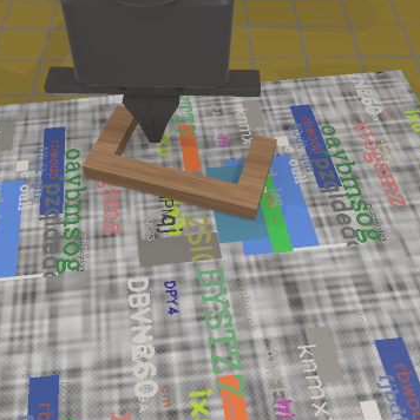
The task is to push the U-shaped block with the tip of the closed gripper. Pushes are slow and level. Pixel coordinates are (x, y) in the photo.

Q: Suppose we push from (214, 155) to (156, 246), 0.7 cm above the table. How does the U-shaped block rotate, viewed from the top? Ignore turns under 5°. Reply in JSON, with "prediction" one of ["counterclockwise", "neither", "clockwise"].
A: {"prediction": "clockwise"}
